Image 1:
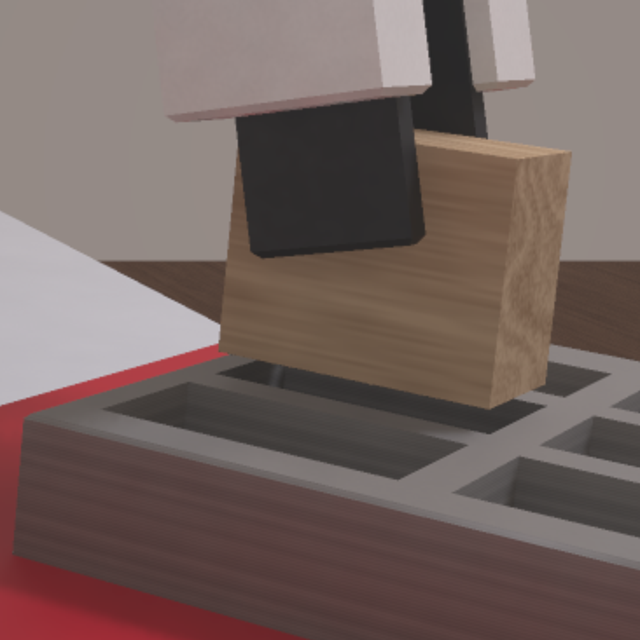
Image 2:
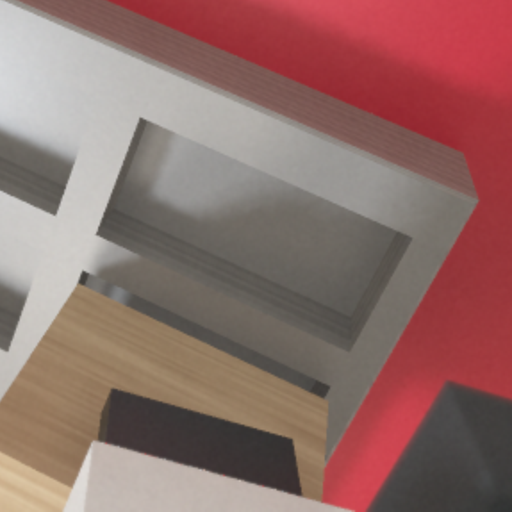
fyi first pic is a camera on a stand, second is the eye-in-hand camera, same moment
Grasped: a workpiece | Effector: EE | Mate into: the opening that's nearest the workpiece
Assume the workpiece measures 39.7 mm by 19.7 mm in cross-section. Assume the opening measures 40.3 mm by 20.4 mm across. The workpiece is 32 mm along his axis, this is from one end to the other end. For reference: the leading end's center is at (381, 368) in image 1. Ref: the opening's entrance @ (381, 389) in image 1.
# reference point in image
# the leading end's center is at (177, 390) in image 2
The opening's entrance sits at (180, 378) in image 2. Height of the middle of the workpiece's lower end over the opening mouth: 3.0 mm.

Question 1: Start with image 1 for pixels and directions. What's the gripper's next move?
It's lined up and straight, so push it straight in.
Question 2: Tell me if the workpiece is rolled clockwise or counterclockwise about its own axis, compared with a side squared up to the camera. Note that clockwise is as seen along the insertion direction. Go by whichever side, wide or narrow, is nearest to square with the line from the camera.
clockwise
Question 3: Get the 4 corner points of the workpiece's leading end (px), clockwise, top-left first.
(217, 351), (288, 332), (545, 384), (489, 409)
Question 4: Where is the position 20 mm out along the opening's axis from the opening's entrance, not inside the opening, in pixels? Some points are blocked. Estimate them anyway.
(396, 244)
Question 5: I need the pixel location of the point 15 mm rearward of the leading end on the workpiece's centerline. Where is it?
(393, 258)
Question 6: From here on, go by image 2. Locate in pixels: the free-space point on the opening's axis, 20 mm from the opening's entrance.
(145, 478)
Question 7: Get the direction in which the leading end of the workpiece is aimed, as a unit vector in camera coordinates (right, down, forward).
[0.23, -0.28, 0.93]
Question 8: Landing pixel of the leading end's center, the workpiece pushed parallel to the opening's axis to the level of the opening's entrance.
(182, 377)
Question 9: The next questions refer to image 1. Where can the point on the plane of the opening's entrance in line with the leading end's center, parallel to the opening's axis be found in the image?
(379, 389)
